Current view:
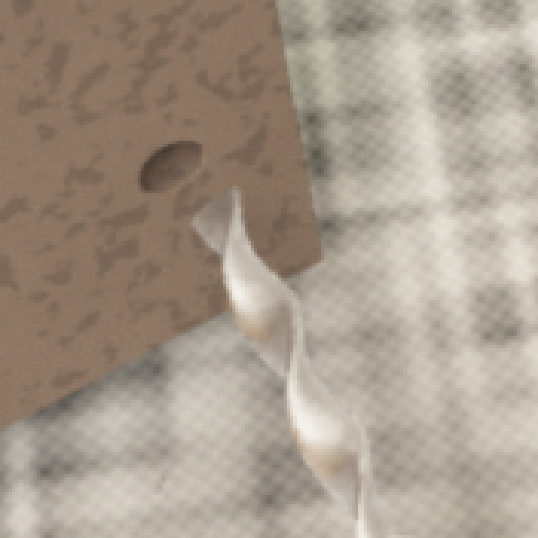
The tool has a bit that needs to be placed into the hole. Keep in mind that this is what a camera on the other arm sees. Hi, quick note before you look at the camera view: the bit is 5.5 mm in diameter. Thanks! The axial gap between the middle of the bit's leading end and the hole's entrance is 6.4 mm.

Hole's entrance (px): (171, 167)
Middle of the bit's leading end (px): (215, 207)
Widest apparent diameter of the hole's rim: 71 px
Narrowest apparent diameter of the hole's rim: 41 px
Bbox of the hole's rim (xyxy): [139, 141, 203, 193]
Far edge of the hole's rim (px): (183, 184)
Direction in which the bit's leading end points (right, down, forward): [-0.42, -0.72, 0.55]
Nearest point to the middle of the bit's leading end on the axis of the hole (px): (204, 216)
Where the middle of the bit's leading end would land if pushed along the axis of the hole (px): (182, 158)

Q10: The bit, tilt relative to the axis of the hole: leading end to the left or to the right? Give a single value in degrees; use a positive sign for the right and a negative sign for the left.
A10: 6

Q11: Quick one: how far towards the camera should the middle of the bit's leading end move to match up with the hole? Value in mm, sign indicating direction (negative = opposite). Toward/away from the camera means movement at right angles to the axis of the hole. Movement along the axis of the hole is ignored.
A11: -0.3
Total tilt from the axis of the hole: 6 degrees
